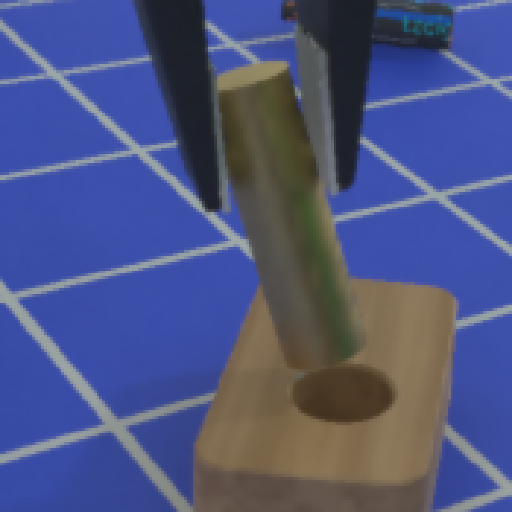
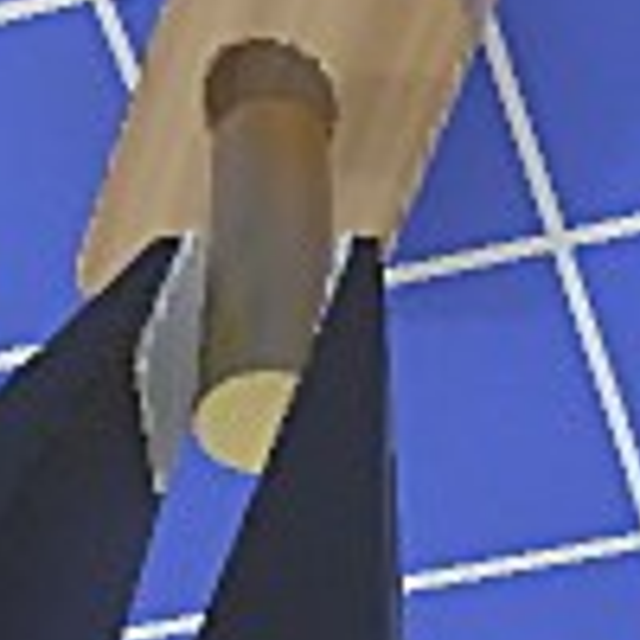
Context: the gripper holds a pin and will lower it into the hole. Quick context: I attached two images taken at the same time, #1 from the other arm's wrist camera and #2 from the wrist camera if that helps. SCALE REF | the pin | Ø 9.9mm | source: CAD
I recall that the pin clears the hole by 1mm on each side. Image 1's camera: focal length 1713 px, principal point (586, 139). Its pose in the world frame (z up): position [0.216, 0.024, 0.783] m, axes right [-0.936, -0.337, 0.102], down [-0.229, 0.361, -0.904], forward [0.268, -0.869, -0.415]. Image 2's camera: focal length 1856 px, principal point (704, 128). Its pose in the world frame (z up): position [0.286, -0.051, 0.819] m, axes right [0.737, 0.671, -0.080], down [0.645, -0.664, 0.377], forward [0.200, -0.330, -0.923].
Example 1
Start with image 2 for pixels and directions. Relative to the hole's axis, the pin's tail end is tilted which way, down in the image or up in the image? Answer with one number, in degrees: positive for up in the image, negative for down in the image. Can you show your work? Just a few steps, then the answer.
Leading end at (272, 146)
30 mm back along its center line: (267, 385)
If it were straight, that would be at (148, 309)
The difference has a component of 83.5 px down in the image
At about 12.3 px/mm, that's 83.5 / 12.3 = 6.8 mm
Its tail end leans asin(6.8 / 30) = 13° that way, so its leading end points up in the image
So: -13

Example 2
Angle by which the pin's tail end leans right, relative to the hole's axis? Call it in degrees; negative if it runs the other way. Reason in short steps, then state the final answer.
Leading end at (272, 146)
30 mm back along its center line: (267, 385)
If it were straight, that would be at (148, 309)
The difference has a component of 101.9 px right
At about 13.56 px/mm, that's 101.9 / 13.56 = 7.5 mm
Its tail end leans asin(7.5 / 30) = 14° that way, so its leading end points left
So: 14

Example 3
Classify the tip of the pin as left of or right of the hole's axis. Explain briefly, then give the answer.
Leading end at (272, 146), hole at (268, 103)
Gap along the axis ≈ 4.5 mm
Pushed straight in, it lands at (287, 127)
Its miss has a component of 16.7 px right
Scale that way ≈ 11.13 px/mm
Offset = 16.7 / 11.13 = 1.5 mm
So: Right

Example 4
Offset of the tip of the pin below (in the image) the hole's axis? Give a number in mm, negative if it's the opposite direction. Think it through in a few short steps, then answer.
Leading end at (272, 146), hole at (268, 103)
Gap along the axis ≈ 4.5 mm
Pushed straight in, it lands at (287, 127)
Its miss has a component of 23.2 px down in the image
Scale that way ≈ 10.58 px/mm
Offset = 23.2 / 10.58 = 2.2 mm
So: 2.2
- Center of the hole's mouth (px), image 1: (342, 391)
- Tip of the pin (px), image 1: (326, 350)
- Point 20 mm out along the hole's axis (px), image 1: (350, 240)
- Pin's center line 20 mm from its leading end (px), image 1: (279, 192)
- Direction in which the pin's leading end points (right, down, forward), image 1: [0.22, 0.93, 0.30]
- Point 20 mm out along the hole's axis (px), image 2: (192, 197)
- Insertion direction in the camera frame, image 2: [0.08, -0.38, 0.92]
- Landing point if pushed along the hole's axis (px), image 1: (325, 383)

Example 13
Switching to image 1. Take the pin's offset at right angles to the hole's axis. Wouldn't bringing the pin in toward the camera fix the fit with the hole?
Yes

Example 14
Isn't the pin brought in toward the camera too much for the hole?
No

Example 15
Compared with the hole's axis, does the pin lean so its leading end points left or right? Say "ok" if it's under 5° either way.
Right

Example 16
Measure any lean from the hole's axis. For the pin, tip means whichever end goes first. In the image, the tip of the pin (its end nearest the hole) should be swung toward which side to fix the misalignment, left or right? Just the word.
left
